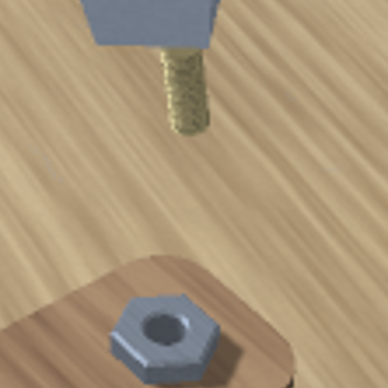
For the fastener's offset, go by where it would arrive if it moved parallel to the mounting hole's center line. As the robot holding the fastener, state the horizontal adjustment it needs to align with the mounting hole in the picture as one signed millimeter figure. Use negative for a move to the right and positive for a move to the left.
+1 mm
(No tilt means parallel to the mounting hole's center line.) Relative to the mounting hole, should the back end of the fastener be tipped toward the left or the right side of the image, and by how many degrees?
Toward the right side, 9 degrees
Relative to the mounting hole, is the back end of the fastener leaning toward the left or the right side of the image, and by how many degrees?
Toward the left side, 9 degrees
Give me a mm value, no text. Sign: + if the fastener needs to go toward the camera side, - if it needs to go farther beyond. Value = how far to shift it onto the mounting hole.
1
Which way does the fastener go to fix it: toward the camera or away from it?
Toward the camera, 1 mm.
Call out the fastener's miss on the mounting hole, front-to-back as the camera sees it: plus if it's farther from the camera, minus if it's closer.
+1 mm
